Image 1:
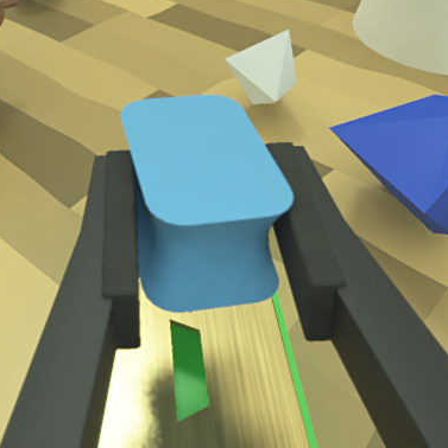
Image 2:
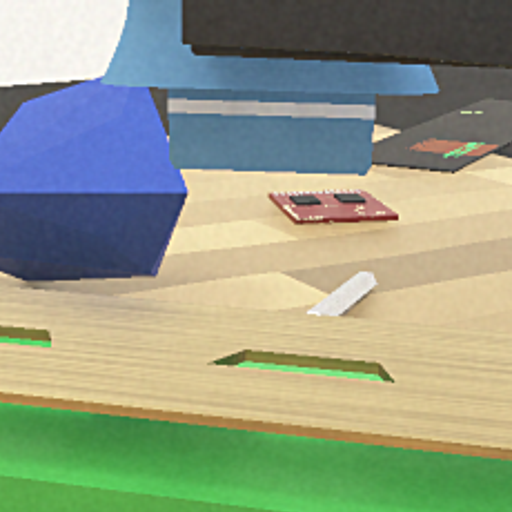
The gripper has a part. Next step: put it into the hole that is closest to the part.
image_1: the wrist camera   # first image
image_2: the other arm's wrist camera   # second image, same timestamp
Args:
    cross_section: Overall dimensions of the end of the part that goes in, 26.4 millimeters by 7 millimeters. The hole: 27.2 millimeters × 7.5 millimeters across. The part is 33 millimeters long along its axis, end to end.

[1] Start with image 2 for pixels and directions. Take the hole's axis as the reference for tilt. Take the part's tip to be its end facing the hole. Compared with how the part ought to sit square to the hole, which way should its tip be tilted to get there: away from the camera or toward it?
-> Away from the camera
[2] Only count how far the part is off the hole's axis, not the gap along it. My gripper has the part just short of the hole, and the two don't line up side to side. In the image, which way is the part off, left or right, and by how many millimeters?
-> Left, 5.2 mm
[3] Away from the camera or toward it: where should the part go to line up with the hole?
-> Toward it
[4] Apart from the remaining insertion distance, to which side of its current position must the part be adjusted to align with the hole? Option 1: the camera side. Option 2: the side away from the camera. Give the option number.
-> 1
